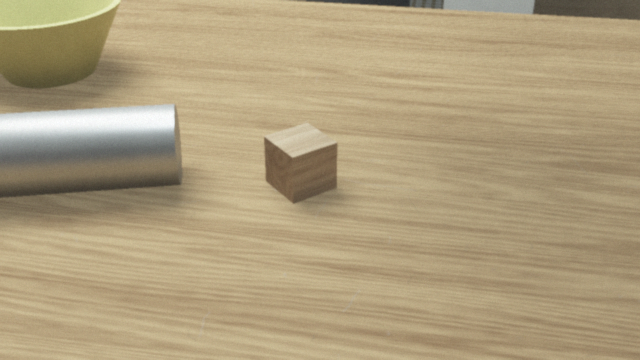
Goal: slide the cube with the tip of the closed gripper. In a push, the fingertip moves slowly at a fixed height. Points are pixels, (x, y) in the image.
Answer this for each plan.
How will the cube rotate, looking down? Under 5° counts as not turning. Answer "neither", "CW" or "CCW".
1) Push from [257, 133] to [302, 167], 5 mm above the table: CW
